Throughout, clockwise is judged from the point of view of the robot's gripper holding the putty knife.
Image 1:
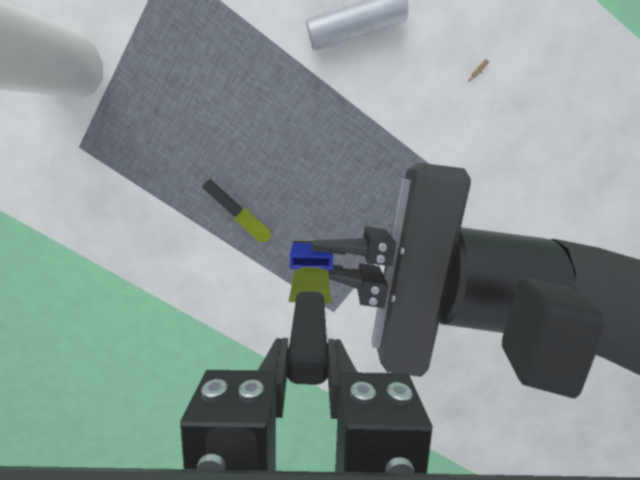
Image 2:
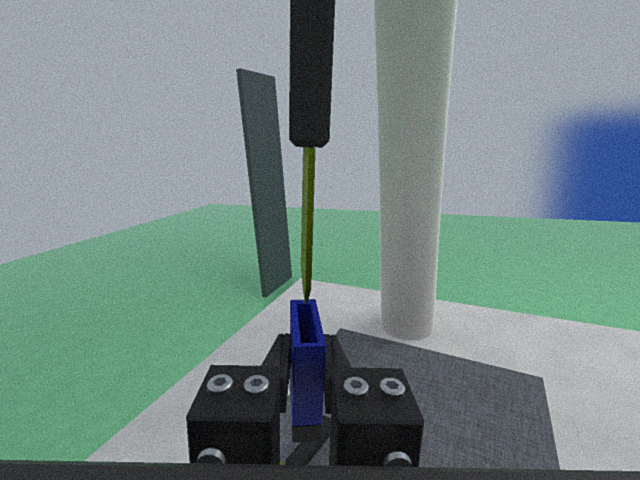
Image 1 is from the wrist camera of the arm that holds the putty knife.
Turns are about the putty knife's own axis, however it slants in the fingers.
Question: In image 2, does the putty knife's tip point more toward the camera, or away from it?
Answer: away
